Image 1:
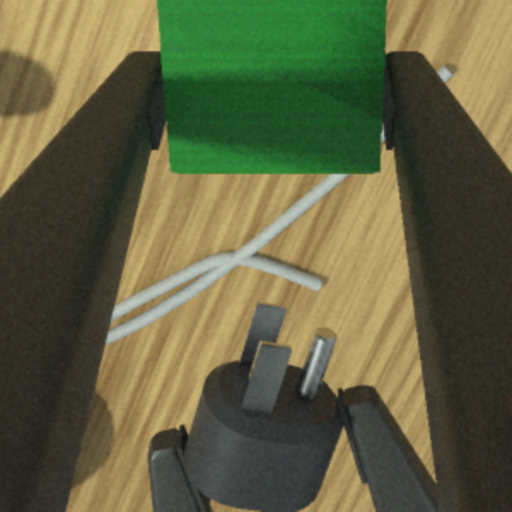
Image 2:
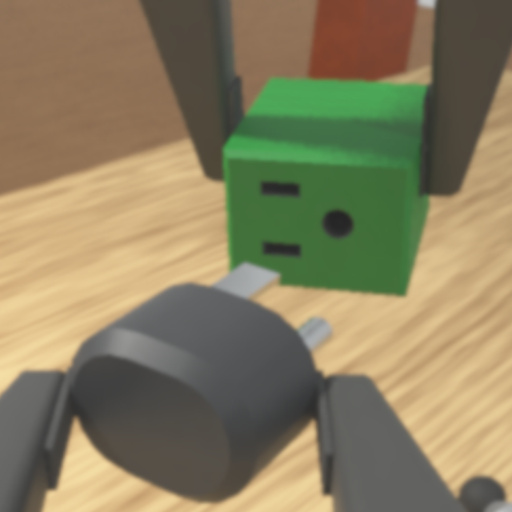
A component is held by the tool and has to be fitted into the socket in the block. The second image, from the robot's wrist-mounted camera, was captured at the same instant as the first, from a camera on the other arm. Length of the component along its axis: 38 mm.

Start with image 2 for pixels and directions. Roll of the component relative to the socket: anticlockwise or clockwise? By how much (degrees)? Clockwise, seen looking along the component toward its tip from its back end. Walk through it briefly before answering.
Across its tip, its midline runs from (242, 302) to (333, 334)
Matched to the socket, that would run from (242, 306) to (334, 329)
So it's rolled about 6° clockwise
Final answer: Clockwise, 6°

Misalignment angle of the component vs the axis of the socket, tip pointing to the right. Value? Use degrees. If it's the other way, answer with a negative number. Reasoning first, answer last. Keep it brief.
Tip at (287, 317)
30 mm back along its center line: (182, 399)
If it were straight, that would be at (239, 430)
The difference has a component of 64.8 px to the left
At about 7.34 px/mm, that's 64.8 / 7.34 = 8.8 mm
Its back end leans asin(8.8 / 30) = 17° that way, so its tip points to the right
Final answer: +17

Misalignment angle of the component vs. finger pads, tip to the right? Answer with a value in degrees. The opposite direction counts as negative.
+30

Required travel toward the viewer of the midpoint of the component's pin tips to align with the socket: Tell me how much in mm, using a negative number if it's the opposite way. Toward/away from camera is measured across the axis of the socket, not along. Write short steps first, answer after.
Image 2: tip at (287, 317), socket at (307, 221)
Image 1: tip at (298, 328), socket at (269, 139)
Let g be the gap along the axis, d the offset away from image 2's camera, and s the offset to the right in image 2
s ≈ 3.5 mm
In image 2 it looks 14.8 mm out along the axis: 0.48 g + 0.88 d - 0.02 s = 14.8
In image 1 it looks 37.8 mm out along the axis: 0.87 g - 0.47 d - 0.15 s = 37.8
Solving: g = 41.1 mm, d = -5.5 mm
Final answer: -5.5

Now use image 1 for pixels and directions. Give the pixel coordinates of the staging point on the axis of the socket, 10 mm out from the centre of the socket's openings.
(270, 185)

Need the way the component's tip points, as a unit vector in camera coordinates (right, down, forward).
[0.27, -0.91, -0.30]

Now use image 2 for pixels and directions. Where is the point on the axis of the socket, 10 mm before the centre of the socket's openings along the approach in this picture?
(296, 246)

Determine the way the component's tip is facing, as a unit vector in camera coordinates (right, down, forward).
[0.53, -0.42, 0.73]

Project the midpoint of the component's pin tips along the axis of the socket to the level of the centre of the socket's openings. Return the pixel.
(334, 205)

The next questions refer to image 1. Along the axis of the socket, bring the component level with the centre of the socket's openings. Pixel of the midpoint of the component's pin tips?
(297, 149)

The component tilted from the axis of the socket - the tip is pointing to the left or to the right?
Right
